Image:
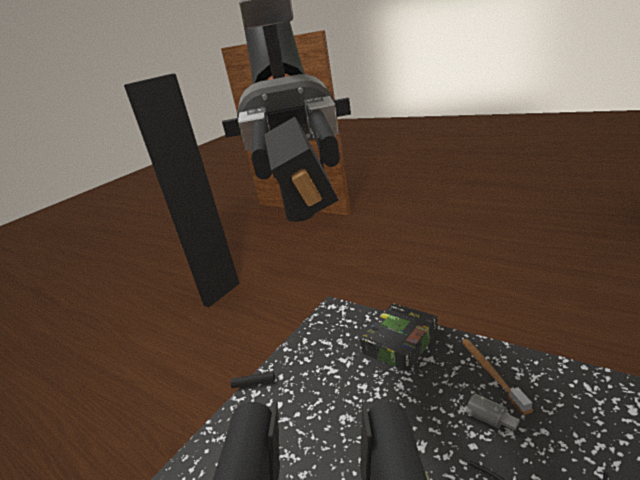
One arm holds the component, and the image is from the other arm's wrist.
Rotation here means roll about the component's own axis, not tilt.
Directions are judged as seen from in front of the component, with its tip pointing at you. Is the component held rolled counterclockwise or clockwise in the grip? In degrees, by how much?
19° counterclockwise
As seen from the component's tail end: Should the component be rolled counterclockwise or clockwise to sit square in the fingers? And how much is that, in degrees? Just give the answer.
19° counterclockwise
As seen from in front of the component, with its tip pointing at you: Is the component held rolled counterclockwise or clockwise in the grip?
counterclockwise
